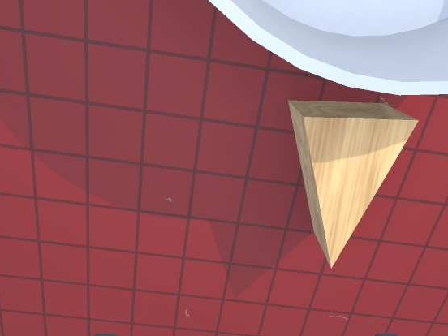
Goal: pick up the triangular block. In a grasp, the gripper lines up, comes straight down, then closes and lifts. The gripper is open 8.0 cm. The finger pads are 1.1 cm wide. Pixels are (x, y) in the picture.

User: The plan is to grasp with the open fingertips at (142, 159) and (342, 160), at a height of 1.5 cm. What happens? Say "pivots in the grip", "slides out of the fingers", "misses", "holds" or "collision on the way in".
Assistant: collision on the way in
